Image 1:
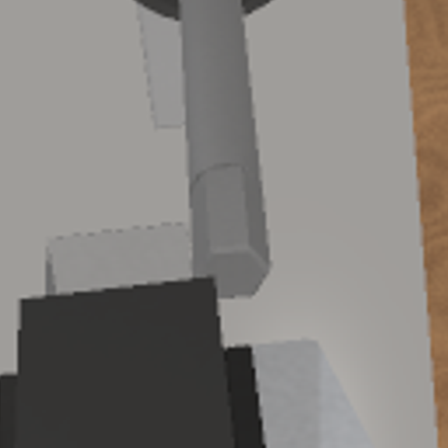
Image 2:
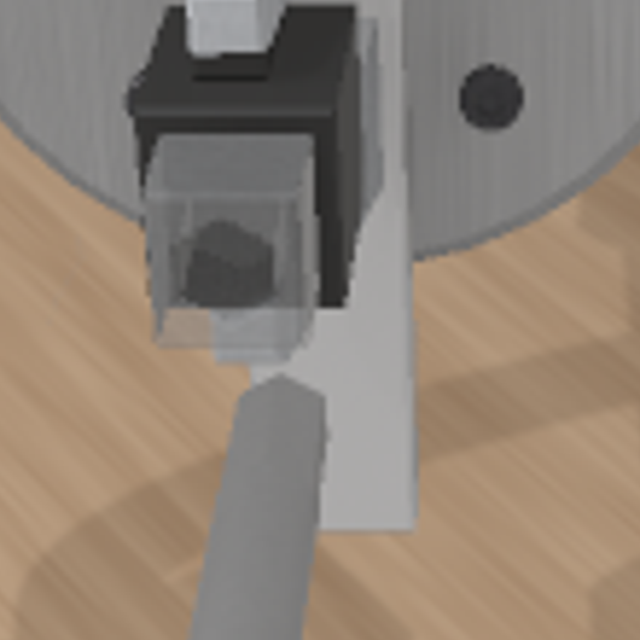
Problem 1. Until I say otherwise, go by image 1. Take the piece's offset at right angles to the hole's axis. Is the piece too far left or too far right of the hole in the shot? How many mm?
Right, 7.8 mm
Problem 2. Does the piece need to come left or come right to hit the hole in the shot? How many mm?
Left, 7.8 mm
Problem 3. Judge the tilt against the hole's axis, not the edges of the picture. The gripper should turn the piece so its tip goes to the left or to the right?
So the tip goes to the right.
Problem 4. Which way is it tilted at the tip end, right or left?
left
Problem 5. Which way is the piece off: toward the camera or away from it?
Away from the camera, 2.9 mm.
